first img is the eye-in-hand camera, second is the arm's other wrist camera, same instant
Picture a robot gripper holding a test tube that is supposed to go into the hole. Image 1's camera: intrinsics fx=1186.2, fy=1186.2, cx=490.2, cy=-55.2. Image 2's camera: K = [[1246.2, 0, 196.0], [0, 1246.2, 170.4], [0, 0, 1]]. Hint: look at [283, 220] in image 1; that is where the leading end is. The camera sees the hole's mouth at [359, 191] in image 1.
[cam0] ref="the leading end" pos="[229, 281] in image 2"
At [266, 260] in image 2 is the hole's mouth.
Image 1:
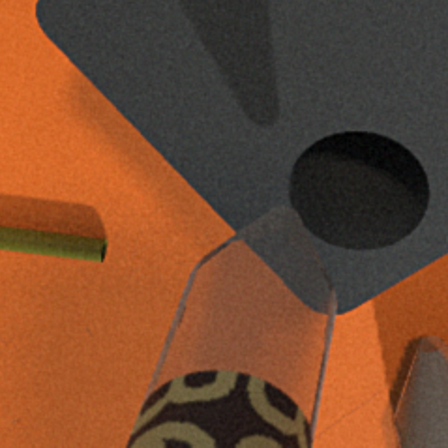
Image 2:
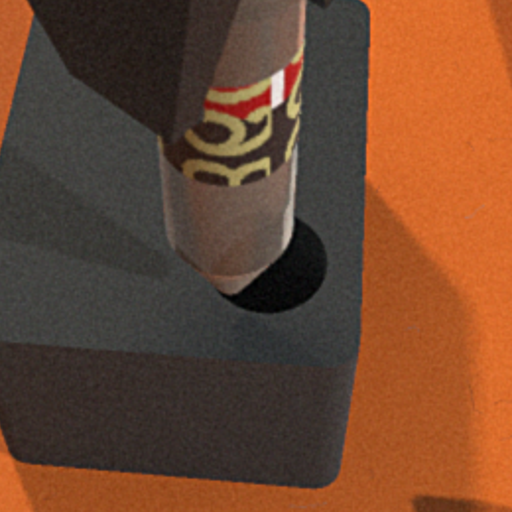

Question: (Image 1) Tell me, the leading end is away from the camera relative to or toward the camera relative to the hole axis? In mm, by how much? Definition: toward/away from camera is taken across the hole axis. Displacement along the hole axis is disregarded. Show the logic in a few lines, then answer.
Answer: Image 1: leading end at [283, 220], hole at [359, 191]
Image 2: leading end at [229, 281], hole at [266, 260]
Let g be the gap along the axis, d the offset away from image 1's camera, and s the offset to the right in image 1
s ≈ -9.2 mm
In image 1 it looks 5.2 mm out along the axis: 0.57 g + 0.82 d + 0.04 s = 5.2
In image 2 it looks -3.3 mm out along the axis: 0.53 g - 0.67 d + 0.52 s = -3.3
Solving: g = 6.1 mm, d = 2.6 mm
Answer: 2.6 mm away
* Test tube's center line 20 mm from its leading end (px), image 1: [256, 321]
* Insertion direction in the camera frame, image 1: [0.00, -0.38, 0.92]
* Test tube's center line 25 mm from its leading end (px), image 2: [228, 187]
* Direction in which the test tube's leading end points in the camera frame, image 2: [0.03, 0.59, 0.81]
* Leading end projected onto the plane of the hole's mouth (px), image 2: [230, 301]
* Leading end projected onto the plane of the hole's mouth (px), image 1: [290, 194]
